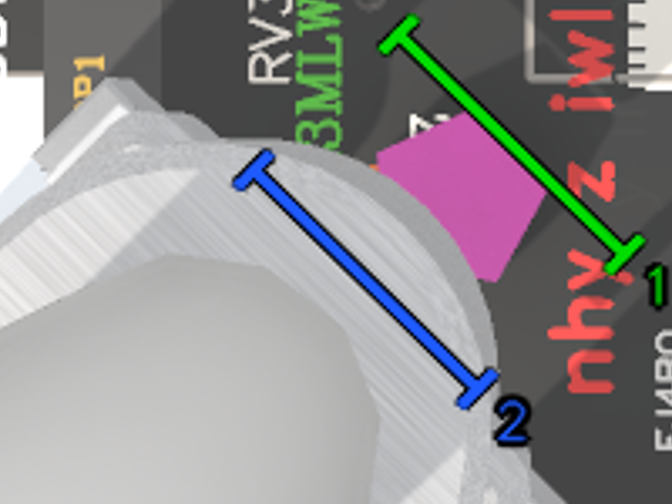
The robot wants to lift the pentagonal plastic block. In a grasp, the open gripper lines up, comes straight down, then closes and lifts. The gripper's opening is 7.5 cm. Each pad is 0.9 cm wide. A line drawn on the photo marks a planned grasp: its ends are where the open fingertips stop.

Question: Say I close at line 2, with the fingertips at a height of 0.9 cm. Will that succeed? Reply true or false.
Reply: false
